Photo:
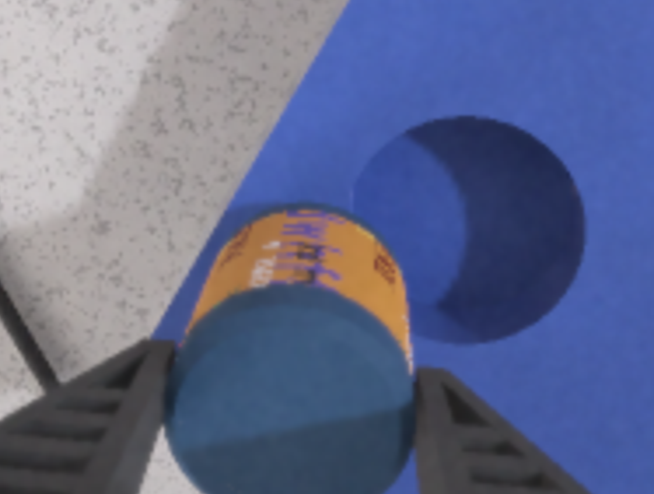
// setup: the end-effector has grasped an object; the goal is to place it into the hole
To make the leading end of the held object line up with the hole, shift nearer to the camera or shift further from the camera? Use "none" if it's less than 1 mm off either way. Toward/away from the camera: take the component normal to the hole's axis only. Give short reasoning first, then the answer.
Leading end at (307, 289), hole at (462, 234)
Gap along the axis ≈ 2.8 mm
Pushed straight in, it lands at (310, 283)
Its miss has a component of 77.0 px further from the camera
Scale that way ≈ 5.48 px/mm
Offset = 77.0 / 5.48 = 14.1 mm
So: nearer

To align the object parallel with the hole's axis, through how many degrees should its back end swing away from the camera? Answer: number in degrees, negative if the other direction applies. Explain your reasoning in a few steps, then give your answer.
If it were straight, the object would be seen about 22° from end-on
It's seen about 25° from end-on
Its back end leans 25 - 22 = 3° further from the camera, so its leading end points nearer to the camera
So: -3

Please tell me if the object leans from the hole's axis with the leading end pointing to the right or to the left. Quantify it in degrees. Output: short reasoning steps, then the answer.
Leading end at (307, 289)
30 mm back along its center line: (294, 375)
If it were straight, that would be at (278, 362)
The difference has a component of 17.7 px to the right
At about 6.97 px/mm, that's 17.7 / 6.97 = 2.5 mm
Its back end leans asin(2.5 / 30) = 5° that way, so its leading end points to the left
So: 5° left

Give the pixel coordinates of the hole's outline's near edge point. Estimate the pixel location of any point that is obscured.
(486, 117)

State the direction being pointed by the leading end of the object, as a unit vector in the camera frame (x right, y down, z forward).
[0.07, -0.33, 0.94]

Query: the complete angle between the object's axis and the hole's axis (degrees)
6
